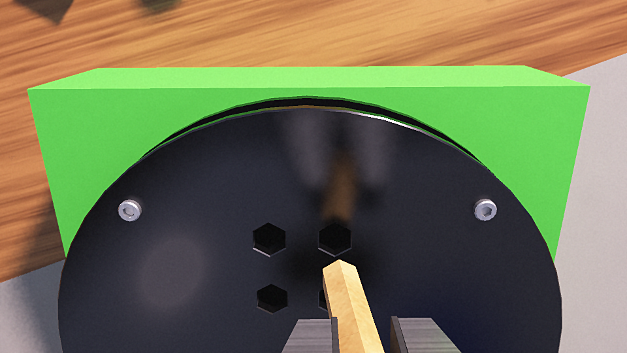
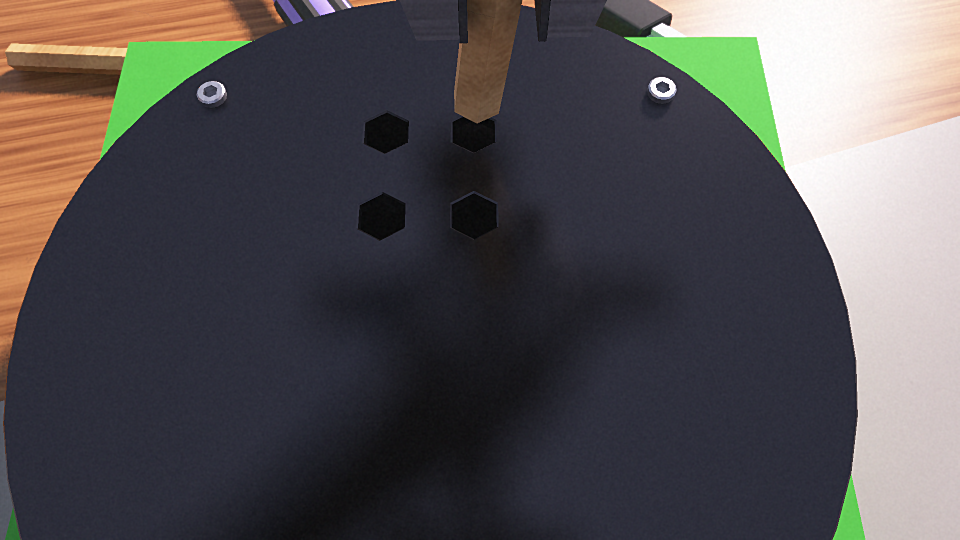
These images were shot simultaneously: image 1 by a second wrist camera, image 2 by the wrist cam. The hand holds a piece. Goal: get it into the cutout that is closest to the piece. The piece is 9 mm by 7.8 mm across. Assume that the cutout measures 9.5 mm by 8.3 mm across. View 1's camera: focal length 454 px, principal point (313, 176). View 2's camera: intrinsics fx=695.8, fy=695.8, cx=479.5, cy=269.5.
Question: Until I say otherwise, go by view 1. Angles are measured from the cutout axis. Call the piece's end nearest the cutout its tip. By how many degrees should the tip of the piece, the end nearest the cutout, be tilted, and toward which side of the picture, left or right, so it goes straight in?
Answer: 6° to the right
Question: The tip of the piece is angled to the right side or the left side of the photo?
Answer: It is angled to the left side.
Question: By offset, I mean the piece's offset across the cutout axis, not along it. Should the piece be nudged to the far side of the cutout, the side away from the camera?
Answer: No
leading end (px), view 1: (338, 275)
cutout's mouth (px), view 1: (334, 240)
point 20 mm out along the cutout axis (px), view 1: (337, 284)
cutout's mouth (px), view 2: (473, 131)
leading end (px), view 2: (476, 103)
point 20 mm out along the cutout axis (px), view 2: (472, 61)
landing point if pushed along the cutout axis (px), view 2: (476, 142)
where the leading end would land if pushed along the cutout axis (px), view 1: (336, 249)
